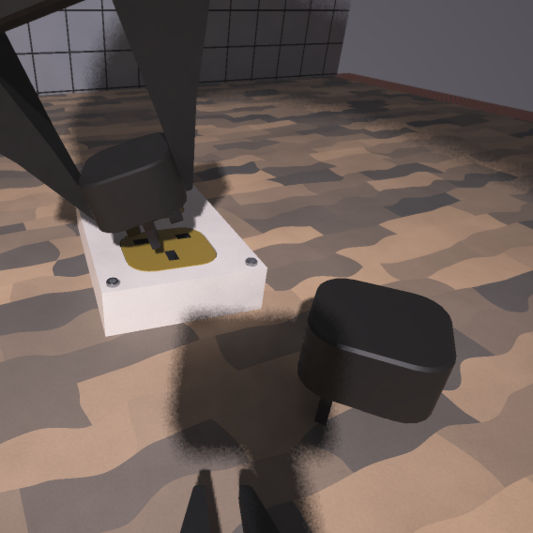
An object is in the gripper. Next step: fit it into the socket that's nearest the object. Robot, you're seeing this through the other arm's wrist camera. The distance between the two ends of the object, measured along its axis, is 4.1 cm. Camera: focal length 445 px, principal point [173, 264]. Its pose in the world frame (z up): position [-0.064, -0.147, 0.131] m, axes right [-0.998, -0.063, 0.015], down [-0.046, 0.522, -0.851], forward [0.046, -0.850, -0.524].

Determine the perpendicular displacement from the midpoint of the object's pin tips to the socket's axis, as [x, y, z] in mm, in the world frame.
[-5.1, -2.8, 0.0]
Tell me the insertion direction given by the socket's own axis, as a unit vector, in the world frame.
[0.00, 0.00, -1.00]
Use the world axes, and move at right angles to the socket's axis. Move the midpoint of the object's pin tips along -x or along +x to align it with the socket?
-x
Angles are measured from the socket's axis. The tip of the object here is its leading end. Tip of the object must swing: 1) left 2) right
1
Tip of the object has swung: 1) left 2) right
2
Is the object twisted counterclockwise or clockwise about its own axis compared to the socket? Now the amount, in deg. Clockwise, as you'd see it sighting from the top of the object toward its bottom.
clockwise, 14°
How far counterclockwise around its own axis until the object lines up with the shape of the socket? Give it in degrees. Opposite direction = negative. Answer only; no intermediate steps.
14
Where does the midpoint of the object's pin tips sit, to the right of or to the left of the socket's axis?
left
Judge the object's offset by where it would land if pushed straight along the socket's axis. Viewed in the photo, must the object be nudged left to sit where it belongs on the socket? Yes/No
No
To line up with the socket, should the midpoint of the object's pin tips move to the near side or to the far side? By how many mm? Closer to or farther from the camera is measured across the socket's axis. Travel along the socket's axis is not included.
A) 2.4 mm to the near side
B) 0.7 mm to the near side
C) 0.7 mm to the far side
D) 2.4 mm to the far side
D
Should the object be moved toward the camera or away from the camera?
away from the camera
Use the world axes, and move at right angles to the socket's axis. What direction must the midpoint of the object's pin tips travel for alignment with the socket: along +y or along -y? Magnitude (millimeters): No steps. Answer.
-y, 2.8 mm
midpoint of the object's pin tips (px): [156, 236]
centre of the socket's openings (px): [167, 247]
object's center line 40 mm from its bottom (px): [125, 159]
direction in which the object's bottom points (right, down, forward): [0.31, 0.79, 0.52]
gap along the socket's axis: 7.2 mm
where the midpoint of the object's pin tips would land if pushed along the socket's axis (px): [156, 250]
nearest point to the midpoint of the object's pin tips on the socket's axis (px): [167, 234]
